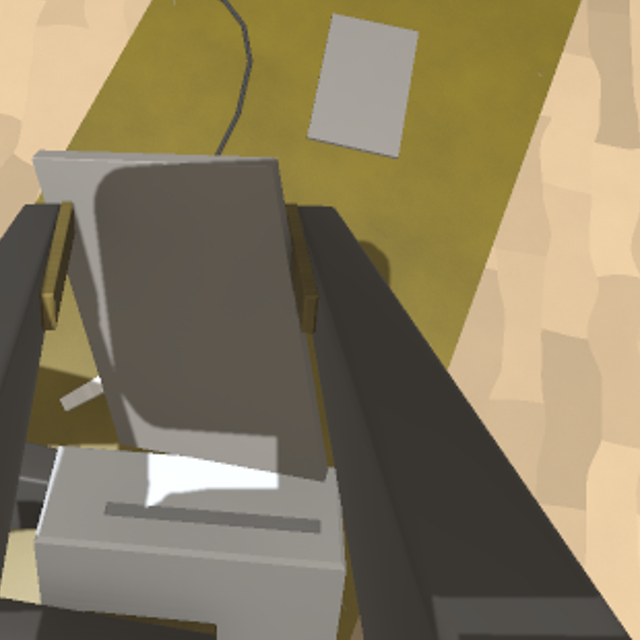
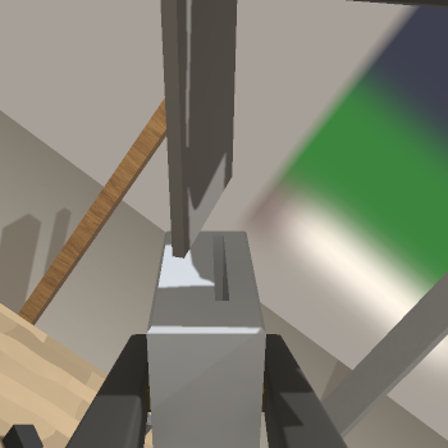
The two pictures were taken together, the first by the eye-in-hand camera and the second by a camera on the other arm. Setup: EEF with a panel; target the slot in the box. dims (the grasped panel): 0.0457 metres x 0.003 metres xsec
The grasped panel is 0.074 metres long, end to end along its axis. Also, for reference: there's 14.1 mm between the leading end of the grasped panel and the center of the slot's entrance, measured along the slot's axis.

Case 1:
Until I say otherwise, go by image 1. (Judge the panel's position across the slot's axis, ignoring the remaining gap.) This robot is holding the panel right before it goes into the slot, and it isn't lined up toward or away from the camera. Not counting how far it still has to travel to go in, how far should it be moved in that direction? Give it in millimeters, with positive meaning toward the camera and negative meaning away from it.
+3.9 mm
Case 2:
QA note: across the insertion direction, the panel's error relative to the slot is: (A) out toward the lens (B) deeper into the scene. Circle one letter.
B
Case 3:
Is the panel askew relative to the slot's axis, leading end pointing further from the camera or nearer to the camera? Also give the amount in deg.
Nearer, 1 deg
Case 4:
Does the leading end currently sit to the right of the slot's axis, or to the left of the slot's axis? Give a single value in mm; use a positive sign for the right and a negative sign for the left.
1.3
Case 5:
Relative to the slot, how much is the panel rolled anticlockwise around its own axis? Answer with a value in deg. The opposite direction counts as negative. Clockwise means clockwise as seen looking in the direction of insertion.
-16
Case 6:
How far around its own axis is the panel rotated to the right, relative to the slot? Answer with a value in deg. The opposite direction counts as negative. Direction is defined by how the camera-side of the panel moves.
-16
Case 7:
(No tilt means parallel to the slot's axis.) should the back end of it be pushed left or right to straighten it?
right
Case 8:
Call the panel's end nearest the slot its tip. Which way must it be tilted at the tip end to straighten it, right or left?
left
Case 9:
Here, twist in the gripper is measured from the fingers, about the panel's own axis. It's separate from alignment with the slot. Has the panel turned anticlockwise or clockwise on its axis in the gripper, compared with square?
Clockwise
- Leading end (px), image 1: (219, 457)
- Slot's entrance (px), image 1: (211, 517)
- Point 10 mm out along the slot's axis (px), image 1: (212, 485)
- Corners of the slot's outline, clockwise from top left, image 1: (106, 501), (320, 519), (321, 533), (103, 515)
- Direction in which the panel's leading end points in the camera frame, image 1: [0.20, 0.86, 0.47]
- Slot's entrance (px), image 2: (219, 263)
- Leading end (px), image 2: (205, 212)
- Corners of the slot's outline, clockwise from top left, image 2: (212, 234), (223, 234), (229, 301), (215, 301)
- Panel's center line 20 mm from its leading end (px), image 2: (205, 139)
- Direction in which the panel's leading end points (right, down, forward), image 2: [0.00, 0.79, 0.62]
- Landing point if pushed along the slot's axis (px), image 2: (205, 261)
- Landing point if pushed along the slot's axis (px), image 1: (218, 502)
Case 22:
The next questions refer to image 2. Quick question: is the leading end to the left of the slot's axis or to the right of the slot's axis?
Left
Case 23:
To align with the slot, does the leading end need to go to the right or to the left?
Right
